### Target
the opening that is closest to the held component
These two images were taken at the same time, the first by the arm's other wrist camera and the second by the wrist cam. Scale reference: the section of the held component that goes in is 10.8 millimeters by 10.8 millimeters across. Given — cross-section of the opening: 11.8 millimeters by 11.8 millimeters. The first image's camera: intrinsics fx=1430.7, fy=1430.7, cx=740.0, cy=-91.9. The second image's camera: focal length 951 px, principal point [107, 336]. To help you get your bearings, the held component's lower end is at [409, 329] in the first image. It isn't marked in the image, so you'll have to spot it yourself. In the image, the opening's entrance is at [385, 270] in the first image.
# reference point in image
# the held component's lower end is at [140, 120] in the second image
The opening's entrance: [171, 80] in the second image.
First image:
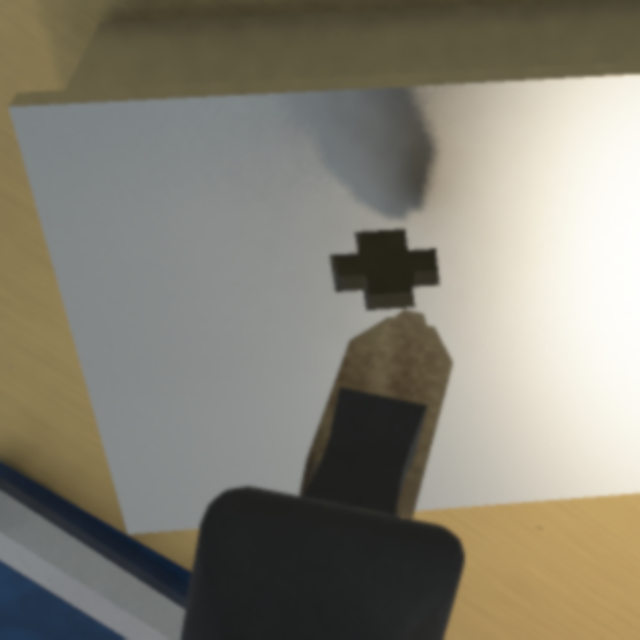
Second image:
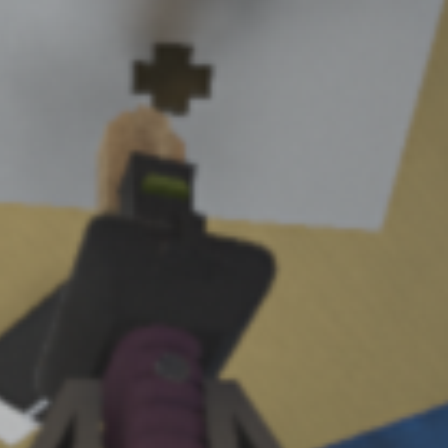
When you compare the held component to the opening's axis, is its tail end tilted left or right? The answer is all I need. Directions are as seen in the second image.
right

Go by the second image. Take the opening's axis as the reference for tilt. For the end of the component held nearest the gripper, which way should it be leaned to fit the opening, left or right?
left

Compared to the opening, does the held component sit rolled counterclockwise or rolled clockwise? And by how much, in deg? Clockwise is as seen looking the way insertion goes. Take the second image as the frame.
15° clockwise

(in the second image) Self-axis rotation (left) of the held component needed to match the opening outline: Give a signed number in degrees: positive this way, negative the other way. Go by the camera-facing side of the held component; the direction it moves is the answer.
15

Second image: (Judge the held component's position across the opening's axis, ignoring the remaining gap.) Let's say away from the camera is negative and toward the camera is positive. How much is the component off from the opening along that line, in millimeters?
-1 mm

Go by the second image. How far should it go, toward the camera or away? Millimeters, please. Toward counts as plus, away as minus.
+1 mm

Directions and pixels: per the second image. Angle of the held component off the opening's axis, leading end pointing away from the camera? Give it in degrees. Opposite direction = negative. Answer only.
-3

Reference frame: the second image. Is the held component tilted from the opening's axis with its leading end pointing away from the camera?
no

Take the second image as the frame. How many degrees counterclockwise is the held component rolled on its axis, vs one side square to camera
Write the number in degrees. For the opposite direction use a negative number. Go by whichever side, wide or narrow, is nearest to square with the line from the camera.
-18
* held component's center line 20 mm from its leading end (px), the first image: [364, 475]
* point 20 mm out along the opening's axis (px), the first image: [364, 408]
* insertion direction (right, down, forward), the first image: [-0.11, -0.47, 0.87]
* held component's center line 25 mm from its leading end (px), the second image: [144, 245]
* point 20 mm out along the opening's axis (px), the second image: [160, 161]
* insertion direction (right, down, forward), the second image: [0.12, -0.72, 0.69]
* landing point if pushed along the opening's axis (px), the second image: [146, 81]
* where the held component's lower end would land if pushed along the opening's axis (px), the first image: [418, 264]

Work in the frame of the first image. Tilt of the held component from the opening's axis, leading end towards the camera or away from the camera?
away

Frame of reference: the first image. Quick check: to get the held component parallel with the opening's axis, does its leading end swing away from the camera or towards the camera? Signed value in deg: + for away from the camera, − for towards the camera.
-2
